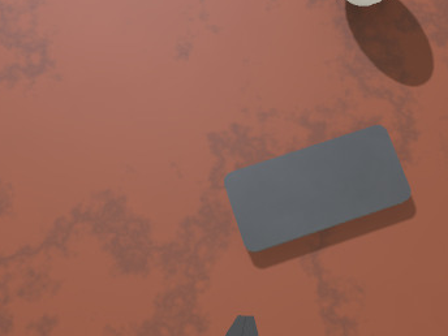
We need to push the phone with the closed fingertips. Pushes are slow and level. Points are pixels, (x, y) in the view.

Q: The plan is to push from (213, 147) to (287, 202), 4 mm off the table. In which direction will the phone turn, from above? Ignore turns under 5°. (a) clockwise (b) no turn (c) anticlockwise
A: c
